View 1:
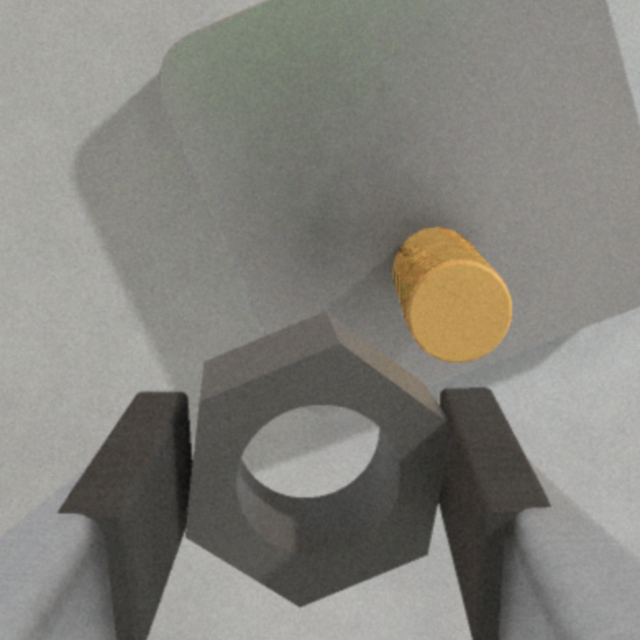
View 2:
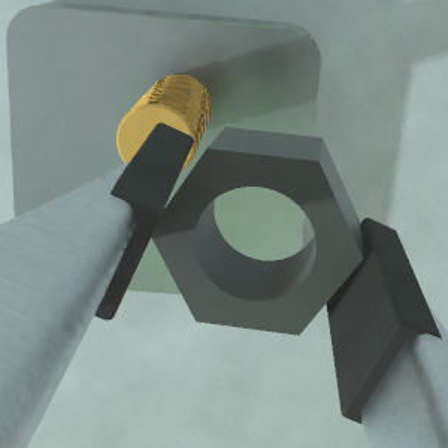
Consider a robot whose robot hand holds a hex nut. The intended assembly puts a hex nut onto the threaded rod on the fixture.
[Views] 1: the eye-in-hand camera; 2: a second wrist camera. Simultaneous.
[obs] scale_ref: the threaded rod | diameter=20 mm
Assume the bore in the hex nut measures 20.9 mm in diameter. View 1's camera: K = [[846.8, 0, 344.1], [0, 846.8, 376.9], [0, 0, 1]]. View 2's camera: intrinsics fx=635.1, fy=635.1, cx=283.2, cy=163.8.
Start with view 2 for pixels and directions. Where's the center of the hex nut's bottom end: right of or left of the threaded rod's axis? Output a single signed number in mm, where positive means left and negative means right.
-27.5

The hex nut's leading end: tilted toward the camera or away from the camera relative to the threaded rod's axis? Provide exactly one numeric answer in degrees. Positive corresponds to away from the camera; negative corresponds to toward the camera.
+1
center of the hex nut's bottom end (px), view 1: [308, 432]
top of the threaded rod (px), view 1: [460, 313]
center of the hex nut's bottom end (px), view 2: [266, 211]
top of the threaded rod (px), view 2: [155, 142]
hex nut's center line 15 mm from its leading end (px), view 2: [256, 240]
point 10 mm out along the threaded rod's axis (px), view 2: [147, 155]
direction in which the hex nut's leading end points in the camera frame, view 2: [0.09, -0.27, 0.96]
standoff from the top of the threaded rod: 34.6 mm
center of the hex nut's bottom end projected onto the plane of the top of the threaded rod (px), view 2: [269, 157]
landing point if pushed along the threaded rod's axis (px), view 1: [314, 362]
